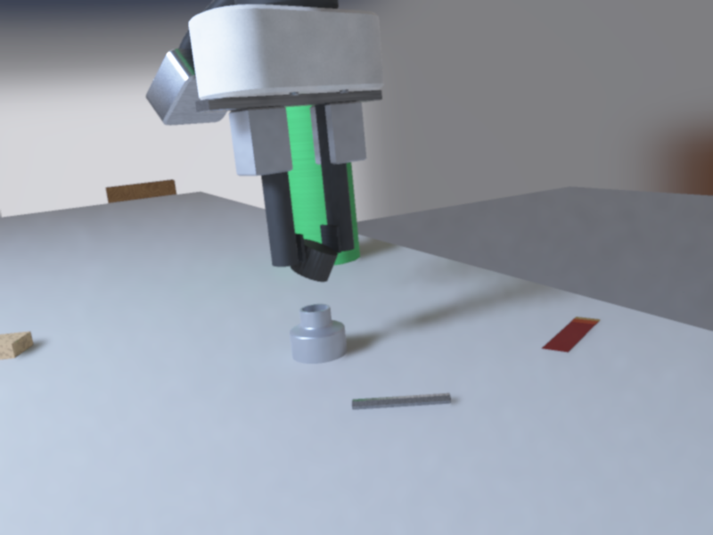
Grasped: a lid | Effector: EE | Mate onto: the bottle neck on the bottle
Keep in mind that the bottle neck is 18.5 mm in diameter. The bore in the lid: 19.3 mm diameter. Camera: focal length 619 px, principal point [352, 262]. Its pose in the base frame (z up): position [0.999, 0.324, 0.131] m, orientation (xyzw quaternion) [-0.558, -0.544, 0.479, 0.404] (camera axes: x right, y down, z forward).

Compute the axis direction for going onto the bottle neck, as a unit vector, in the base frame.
[0.00, 0.00, -1.00]
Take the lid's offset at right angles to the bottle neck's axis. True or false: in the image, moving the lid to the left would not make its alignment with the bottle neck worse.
False
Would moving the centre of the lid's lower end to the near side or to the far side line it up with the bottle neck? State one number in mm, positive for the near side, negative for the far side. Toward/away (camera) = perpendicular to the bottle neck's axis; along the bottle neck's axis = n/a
3
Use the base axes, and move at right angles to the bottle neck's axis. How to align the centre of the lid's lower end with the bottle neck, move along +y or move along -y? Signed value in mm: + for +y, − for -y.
2
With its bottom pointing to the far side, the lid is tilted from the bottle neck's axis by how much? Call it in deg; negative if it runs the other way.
4
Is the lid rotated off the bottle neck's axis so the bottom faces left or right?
left
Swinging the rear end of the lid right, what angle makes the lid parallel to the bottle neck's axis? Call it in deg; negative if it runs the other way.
-27
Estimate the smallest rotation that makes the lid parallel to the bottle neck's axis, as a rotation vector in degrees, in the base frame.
[27, 0, 0]
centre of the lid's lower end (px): [308, 273]
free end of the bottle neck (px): [314, 308]
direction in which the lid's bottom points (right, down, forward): [-0.37, 0.90, 0.22]
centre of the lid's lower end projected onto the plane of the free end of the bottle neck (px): [312, 307]
